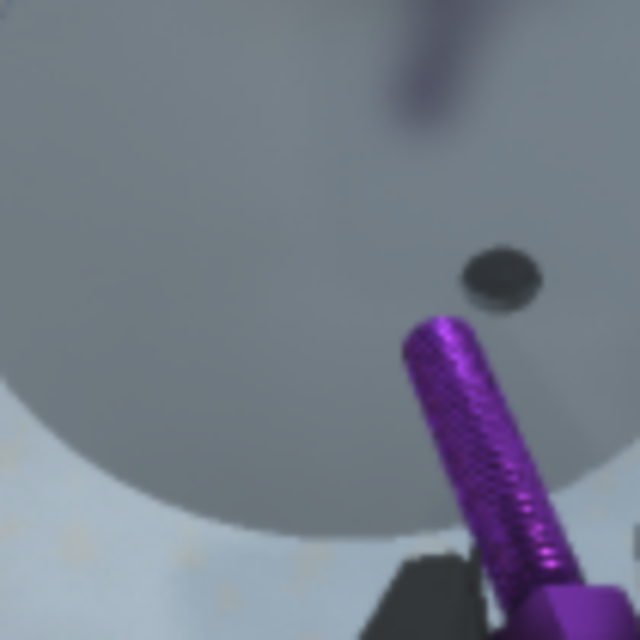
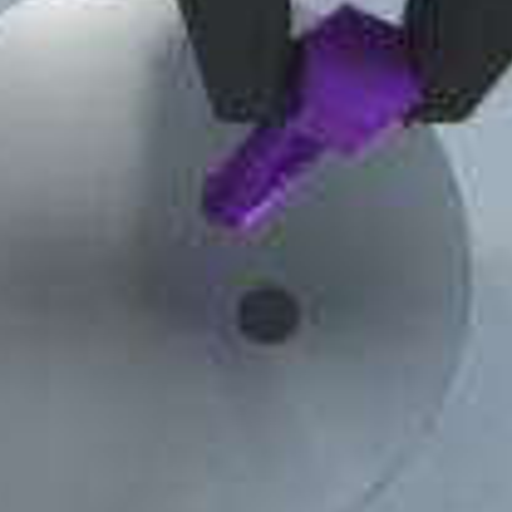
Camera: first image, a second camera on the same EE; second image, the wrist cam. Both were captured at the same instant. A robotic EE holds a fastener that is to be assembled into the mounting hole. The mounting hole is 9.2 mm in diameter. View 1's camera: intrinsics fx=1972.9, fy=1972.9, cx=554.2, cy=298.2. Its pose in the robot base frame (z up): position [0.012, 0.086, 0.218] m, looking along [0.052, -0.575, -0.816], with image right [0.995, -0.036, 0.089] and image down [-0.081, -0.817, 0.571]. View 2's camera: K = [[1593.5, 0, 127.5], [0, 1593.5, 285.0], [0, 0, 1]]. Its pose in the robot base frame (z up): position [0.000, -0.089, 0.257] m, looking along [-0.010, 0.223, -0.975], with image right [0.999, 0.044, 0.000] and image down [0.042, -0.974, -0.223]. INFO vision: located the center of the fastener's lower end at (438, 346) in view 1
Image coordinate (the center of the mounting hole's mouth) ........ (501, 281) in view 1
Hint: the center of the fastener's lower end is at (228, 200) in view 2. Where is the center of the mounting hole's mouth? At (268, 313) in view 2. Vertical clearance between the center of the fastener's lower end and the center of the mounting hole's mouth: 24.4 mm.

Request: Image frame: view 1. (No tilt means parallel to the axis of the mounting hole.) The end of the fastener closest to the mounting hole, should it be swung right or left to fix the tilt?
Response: It should be swung right.
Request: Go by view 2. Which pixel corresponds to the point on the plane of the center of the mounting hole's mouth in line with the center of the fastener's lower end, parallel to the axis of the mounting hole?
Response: (218, 247)
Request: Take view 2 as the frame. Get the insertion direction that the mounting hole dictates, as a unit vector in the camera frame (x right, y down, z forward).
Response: [0.00, 0.22, 0.97]
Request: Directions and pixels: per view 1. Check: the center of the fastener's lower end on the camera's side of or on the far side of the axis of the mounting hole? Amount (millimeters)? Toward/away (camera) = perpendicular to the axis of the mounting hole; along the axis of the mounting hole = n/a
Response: Camera's side, 10 mm
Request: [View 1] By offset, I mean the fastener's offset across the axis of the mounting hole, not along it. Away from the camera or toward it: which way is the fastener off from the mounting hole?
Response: toward
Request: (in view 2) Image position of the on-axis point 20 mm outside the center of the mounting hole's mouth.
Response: (281, 282)
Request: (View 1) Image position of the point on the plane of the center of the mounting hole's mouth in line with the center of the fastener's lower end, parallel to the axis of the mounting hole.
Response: (429, 215)
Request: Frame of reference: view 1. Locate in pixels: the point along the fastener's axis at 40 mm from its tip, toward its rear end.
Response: (550, 612)
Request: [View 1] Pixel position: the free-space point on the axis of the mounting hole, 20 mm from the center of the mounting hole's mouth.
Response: (513, 388)
